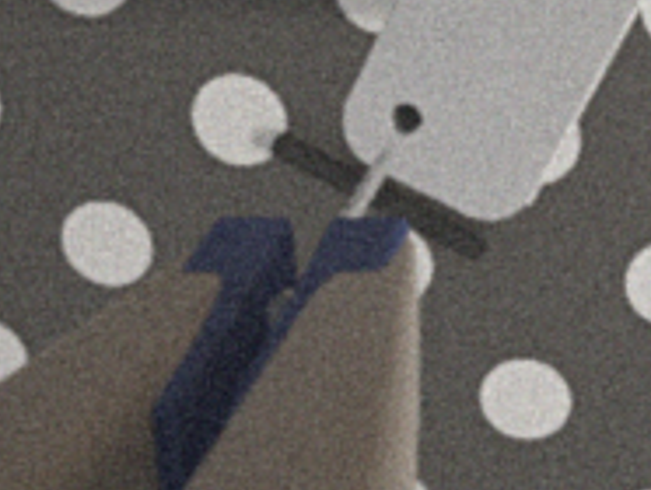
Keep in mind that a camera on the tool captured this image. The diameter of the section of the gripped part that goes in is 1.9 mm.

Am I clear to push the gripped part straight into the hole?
Yes. It's lined up and straight, so push it straight in.
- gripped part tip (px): (392, 147)
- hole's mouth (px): (405, 119)
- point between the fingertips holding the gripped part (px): (315, 265)
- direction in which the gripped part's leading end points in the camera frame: [0.07, -0.30, 0.95]
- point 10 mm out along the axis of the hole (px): (387, 147)
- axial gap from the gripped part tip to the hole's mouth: 10.4 mm
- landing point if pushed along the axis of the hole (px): (410, 118)
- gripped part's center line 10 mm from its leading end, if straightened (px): (372, 178)
